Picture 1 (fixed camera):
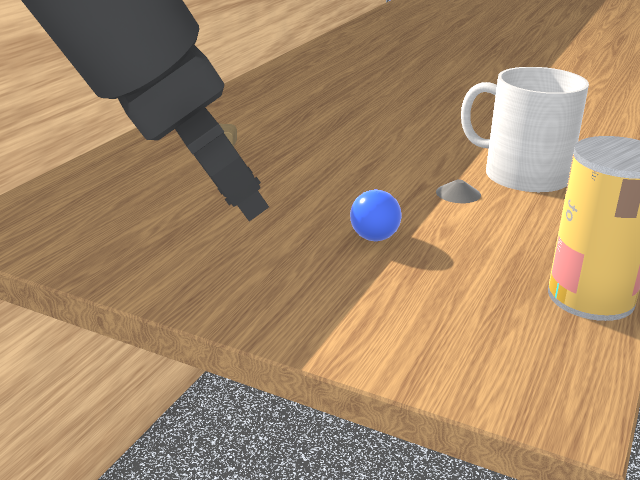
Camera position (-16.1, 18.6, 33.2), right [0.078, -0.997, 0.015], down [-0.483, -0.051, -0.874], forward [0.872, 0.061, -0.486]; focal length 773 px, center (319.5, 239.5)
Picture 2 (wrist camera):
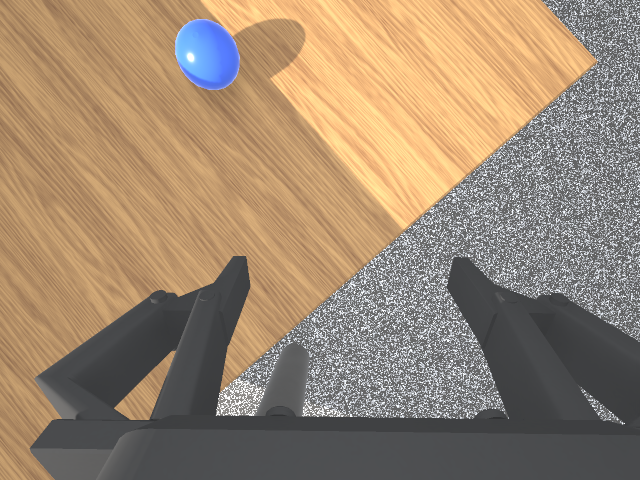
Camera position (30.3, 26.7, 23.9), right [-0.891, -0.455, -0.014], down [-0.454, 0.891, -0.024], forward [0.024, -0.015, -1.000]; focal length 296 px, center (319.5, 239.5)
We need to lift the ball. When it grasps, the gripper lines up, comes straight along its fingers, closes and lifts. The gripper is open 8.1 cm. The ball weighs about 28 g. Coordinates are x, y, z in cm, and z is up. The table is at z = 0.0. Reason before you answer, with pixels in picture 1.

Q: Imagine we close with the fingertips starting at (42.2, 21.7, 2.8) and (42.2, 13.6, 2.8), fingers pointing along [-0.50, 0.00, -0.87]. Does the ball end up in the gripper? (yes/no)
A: Open fingertips: (331, 219) and (426, 224)
Their height above the table: 2.8 cm
Way in: clear.
The fingers overlap it by 2.3 cm from their tips.
They meet a corner or a slope.
That's too steep for friction to hold.
Answer: no
